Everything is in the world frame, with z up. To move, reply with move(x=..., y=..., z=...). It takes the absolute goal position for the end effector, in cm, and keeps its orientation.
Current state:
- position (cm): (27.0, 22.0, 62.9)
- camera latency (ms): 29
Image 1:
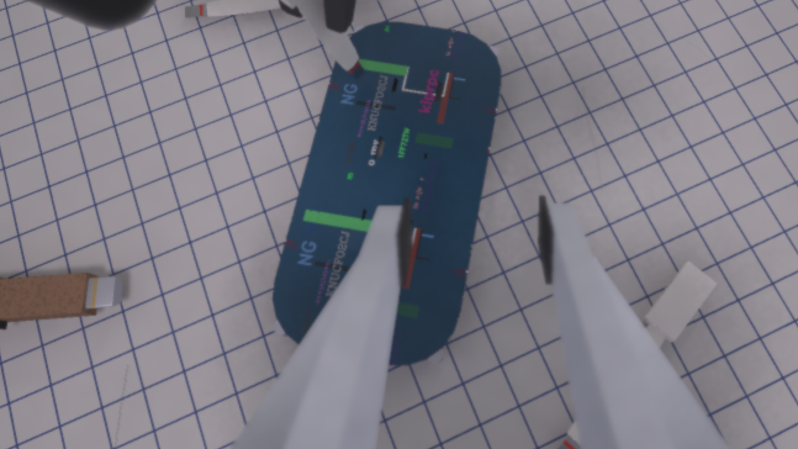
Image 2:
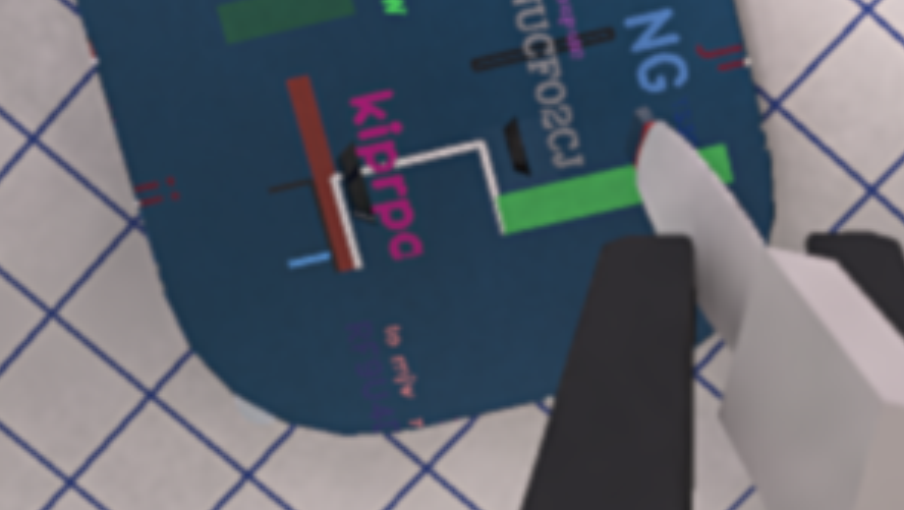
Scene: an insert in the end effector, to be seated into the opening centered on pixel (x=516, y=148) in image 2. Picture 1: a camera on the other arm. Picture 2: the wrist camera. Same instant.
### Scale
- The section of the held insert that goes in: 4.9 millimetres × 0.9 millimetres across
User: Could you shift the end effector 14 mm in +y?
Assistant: move(x=27.0, y=23.4, z=62.9)

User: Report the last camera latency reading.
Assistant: 29 ms
